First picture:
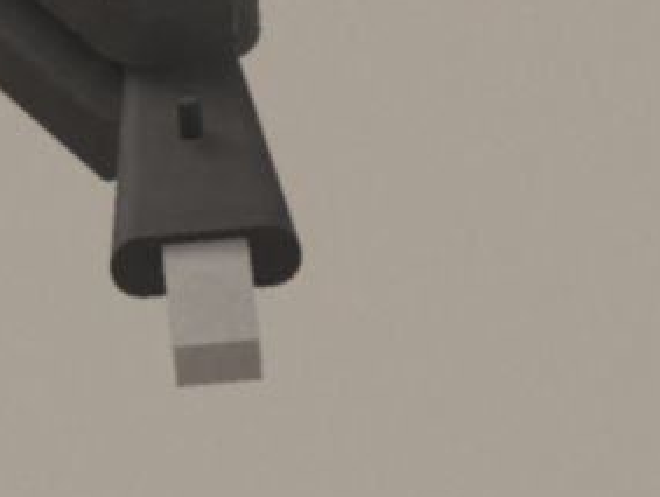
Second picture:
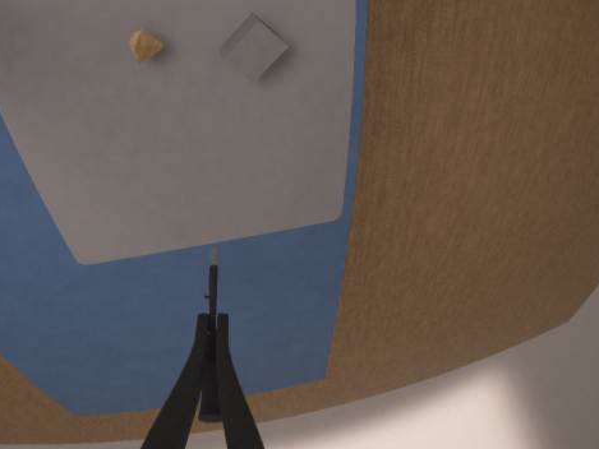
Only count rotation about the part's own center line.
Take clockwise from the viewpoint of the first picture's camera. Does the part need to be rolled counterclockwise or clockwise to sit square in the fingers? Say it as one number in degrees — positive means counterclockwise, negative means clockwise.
-5.8
